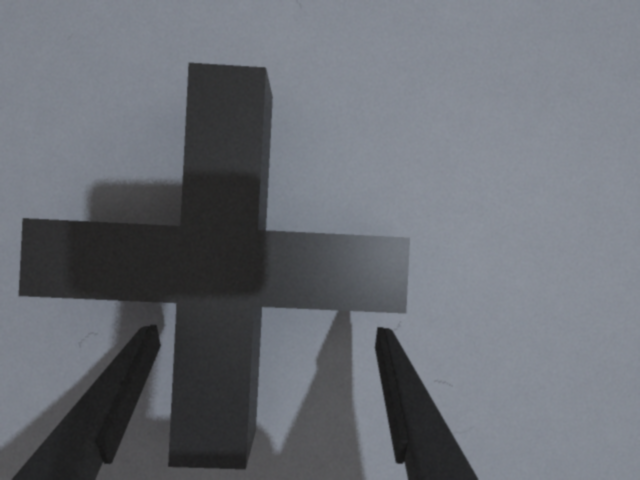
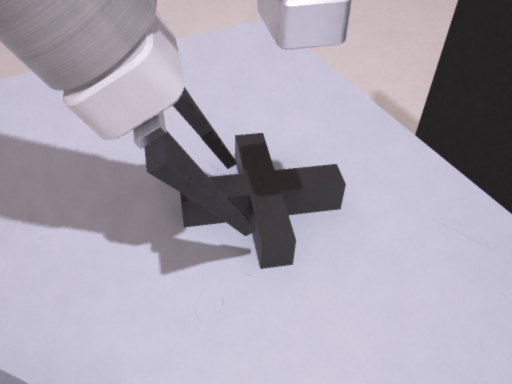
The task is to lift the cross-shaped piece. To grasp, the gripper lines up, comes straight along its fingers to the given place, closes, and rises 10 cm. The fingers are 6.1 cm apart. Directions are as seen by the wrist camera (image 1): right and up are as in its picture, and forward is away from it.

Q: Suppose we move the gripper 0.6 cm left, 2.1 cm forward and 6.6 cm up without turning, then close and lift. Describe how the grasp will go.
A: It's held firmly, and lifts cleanly.

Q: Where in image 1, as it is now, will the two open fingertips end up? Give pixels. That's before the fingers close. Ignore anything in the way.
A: (165, 119) and (350, 124)

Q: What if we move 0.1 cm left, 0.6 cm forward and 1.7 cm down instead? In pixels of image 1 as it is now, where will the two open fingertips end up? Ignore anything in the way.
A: (164, 388) and (370, 389)
